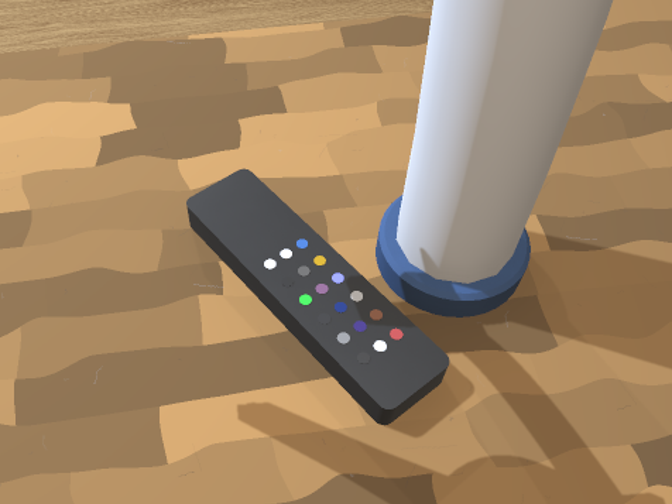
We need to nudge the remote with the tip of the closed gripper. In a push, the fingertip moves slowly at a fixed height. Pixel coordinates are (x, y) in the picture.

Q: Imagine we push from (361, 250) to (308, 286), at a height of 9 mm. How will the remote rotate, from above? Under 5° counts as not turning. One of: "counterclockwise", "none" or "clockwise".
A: none
